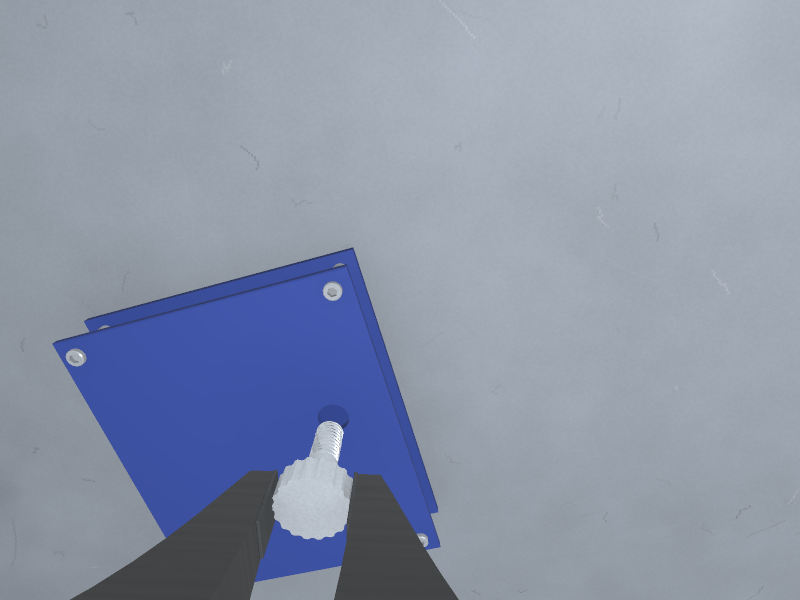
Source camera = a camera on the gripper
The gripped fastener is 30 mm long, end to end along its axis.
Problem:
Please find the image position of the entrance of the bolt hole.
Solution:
[333, 417]
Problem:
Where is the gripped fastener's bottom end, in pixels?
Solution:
[330, 431]
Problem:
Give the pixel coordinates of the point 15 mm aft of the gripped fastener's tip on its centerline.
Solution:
[321, 466]
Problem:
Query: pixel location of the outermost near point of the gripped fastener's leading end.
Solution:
[332, 421]
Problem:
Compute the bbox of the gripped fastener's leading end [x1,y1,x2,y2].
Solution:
[317, 420, 343, 442]
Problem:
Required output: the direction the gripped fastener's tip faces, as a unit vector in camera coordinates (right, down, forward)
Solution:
[0.03, -0.37, 0.93]
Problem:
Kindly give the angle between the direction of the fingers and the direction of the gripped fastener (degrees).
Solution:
0
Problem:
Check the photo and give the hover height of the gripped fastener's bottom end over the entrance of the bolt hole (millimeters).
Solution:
6.5
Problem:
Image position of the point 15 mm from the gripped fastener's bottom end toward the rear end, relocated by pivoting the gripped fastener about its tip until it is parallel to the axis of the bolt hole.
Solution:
[321, 466]
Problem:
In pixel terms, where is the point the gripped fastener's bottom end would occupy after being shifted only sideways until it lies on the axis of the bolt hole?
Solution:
[330, 431]
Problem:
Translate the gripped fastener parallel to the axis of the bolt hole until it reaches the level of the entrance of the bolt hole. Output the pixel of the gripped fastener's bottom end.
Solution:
[333, 418]
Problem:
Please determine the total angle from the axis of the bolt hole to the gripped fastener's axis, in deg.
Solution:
0
